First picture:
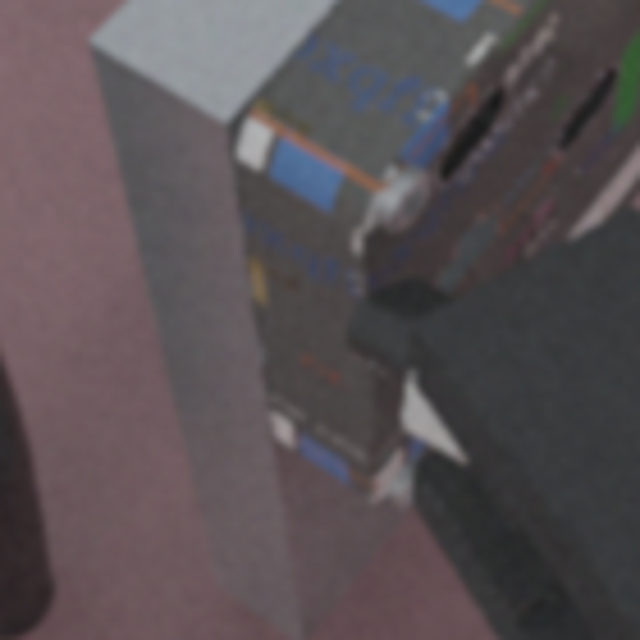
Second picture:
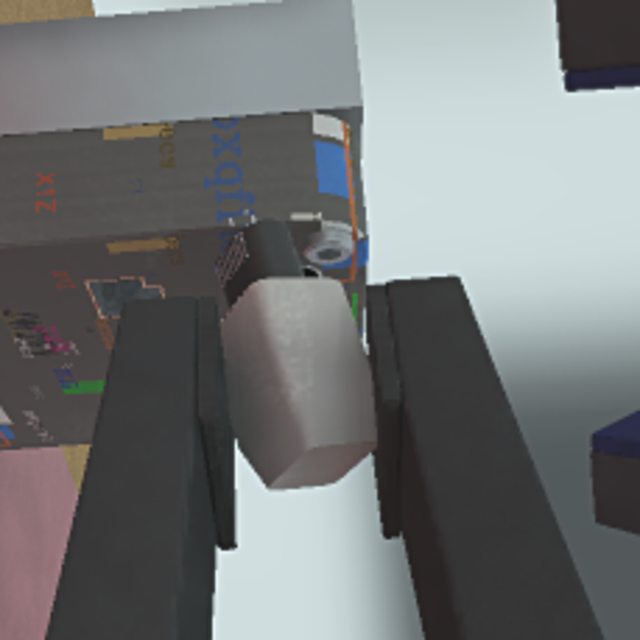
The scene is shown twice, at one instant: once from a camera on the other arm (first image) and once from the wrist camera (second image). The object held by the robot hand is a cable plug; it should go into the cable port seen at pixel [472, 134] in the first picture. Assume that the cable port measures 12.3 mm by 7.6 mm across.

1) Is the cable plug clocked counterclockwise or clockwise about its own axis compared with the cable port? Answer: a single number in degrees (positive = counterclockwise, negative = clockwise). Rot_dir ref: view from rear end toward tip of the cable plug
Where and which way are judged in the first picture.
-30
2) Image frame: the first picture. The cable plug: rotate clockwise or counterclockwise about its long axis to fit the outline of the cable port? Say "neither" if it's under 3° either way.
Counterclockwise
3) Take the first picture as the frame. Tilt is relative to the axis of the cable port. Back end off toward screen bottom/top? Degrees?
Toward screen top, 3°
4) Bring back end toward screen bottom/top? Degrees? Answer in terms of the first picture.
Toward screen bottom, 3°
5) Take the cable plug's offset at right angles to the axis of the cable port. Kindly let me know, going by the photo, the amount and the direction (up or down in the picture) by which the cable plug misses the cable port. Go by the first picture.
Down, 20.2 mm
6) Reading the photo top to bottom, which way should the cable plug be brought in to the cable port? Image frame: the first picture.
Toward the top
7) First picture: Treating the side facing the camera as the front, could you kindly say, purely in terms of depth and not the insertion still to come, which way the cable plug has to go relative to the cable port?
Toward the back
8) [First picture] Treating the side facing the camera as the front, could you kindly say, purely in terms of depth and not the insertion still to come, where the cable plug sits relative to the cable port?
In front of it
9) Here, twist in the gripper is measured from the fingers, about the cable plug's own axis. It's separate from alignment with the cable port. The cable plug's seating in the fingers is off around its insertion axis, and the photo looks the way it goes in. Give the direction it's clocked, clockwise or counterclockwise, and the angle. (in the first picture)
clockwise, 30°
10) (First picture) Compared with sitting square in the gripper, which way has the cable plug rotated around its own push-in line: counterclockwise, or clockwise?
It has rotated clockwise, by 30 degrees.
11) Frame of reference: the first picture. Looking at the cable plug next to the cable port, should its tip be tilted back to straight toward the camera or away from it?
Its tip should be tilted back toward the camera.
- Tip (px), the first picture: [383, 313]
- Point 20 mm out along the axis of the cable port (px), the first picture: [638, 229]
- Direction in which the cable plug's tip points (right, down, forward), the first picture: [-0.73, -0.43, 0.53]
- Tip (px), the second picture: [251, 245]
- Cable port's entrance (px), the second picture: [291, 285]
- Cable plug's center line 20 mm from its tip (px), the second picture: [297, 388]
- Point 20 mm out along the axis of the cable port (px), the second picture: [301, 421]
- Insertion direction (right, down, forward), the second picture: [-0.06, -0.93, 0.38]
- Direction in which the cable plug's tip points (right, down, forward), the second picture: [-0.27, -0.87, 0.42]
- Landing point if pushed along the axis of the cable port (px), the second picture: [249, 220]
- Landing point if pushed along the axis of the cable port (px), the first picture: [356, 297]
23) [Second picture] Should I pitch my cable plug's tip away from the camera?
No.
